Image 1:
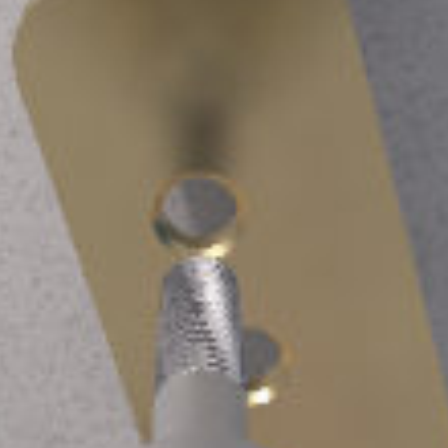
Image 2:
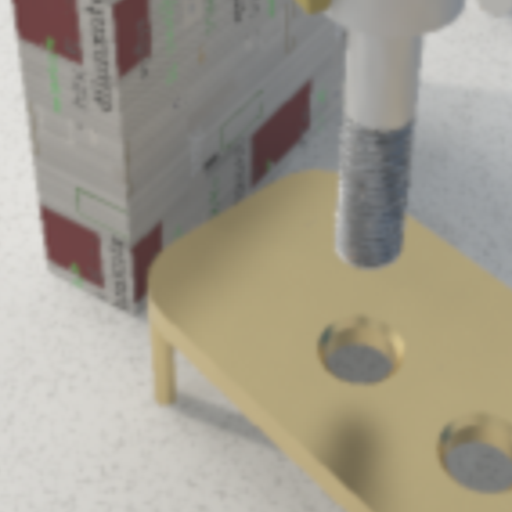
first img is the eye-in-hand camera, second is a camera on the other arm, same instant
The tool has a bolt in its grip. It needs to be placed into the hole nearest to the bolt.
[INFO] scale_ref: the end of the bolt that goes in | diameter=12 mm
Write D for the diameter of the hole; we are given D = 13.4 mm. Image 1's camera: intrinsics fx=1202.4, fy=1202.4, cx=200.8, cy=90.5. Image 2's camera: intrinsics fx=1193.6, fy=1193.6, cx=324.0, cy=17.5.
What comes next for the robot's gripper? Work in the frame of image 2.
It's lined up and straight, so slide it straight in.
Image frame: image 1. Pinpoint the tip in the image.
(200, 289)
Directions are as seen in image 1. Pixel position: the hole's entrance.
(200, 216)
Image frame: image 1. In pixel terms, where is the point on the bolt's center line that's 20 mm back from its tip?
(200, 360)
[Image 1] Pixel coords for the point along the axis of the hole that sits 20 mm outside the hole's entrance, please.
(200, 271)
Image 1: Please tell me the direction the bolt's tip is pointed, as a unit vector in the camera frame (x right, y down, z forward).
[0.00, -0.32, 0.95]
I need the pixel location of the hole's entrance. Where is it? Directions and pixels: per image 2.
(360, 349)
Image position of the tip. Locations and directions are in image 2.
(368, 247)
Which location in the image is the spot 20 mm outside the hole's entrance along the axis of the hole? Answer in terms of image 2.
(366, 273)
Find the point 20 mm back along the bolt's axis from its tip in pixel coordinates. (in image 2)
(375, 160)
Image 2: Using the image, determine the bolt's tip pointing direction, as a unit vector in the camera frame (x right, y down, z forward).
[-0.04, 0.83, 0.56]
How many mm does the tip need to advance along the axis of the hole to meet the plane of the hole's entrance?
26.3 mm
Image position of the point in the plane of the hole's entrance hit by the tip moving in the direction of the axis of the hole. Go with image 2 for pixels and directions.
(360, 348)
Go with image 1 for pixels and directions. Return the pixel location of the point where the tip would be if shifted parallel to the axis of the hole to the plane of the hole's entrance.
(200, 216)
